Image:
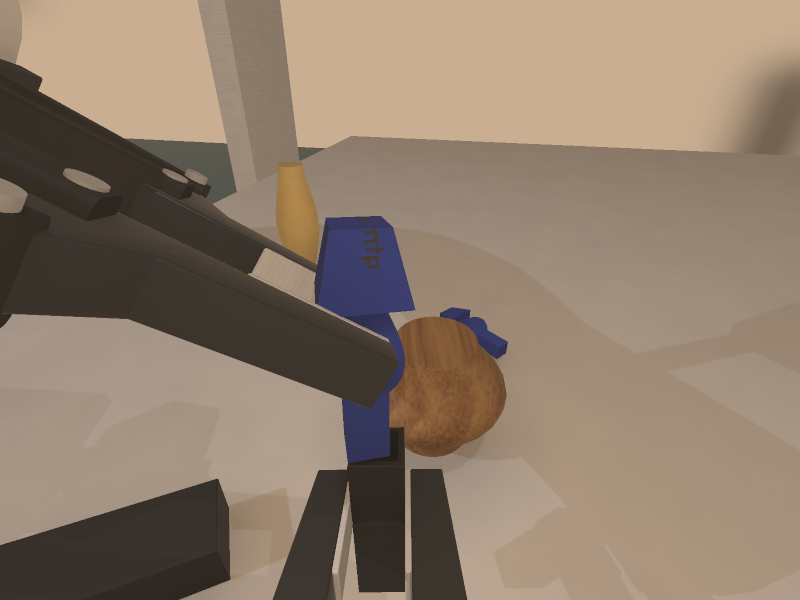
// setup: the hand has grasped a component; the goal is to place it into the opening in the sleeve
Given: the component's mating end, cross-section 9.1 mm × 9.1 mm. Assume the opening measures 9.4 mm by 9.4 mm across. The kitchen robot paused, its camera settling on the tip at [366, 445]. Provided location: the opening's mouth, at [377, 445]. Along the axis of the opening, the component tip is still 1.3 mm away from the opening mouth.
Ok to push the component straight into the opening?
No. Turn the component 13° clockwise, as seen from its rear end. Shift the component 2.5 mm right and 1.2 mm away from the camera. Then slide it straight in.
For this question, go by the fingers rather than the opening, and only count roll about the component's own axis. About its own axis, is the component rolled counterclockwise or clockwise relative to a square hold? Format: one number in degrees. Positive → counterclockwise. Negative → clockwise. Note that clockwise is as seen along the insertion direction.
1
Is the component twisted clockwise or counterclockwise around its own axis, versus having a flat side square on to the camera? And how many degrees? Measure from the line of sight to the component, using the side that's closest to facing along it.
6° counterclockwise
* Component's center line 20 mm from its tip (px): [363, 368]
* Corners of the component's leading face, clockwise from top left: [345, 435], [381, 429], [388, 456], [348, 462]
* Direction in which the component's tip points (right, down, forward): [0.00, 0.93, 0.36]
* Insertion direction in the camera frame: [0.01, 0.92, 0.40]
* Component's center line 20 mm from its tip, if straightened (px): [361, 370]
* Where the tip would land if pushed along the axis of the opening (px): [366, 450]
